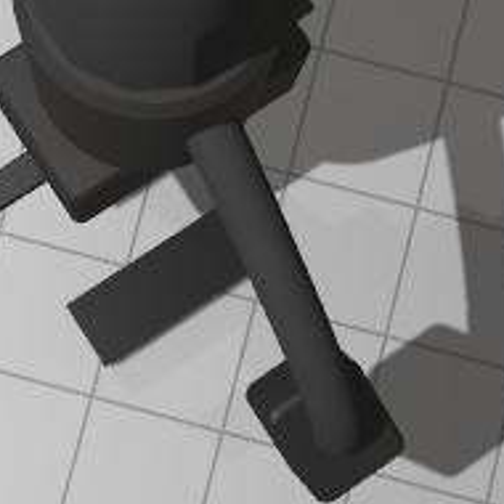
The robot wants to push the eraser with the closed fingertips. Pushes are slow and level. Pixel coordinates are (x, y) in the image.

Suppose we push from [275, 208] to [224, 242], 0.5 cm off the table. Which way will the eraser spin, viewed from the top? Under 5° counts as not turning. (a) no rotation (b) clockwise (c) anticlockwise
a
